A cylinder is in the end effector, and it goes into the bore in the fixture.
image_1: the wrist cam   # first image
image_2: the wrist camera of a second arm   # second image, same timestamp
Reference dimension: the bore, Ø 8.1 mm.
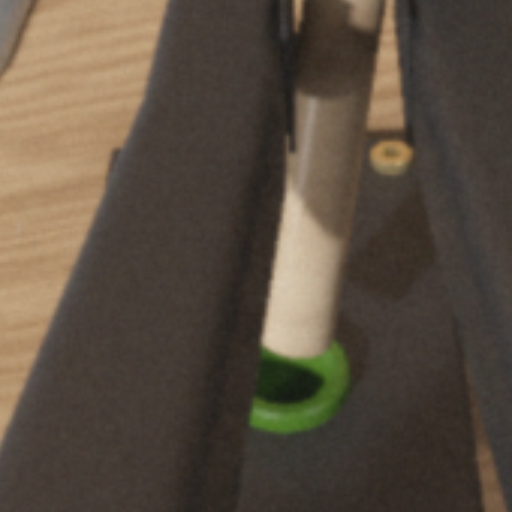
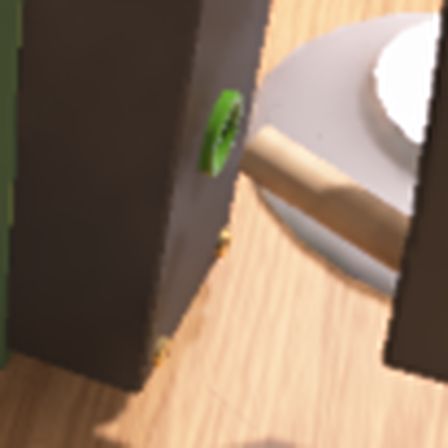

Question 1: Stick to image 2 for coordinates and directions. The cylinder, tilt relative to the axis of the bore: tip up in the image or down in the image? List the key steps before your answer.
Tip at [252, 149]
20 mm back along its center line: [369, 223]
If it were straight, that would be at [386, 190]
The difference has a component of 36.8 px down in the image
At about 7.22 px/mm, that's 36.8 / 7.22 = 5.1 mm
Its tail end leans asin(5.1 / 20) = 15° that way, so its tip points up in the image
Answer: Up

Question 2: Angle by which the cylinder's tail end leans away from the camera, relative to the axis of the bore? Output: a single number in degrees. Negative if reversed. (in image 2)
-2
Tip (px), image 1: [294, 333]
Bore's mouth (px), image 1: [285, 367]
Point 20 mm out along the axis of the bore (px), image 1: [272, 206]
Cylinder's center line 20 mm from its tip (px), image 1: [321, 149]
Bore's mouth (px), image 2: [227, 136]
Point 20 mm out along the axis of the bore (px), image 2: [359, 177]
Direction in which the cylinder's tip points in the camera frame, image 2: [-0.79, -0.57, 0.20]
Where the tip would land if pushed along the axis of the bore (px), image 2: [224, 140]
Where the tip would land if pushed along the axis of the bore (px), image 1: [296, 366]

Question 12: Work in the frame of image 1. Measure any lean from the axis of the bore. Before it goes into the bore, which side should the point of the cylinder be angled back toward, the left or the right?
It should be angled back toward the right.

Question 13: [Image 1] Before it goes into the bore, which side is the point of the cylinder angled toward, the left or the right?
It's angled toward the left.
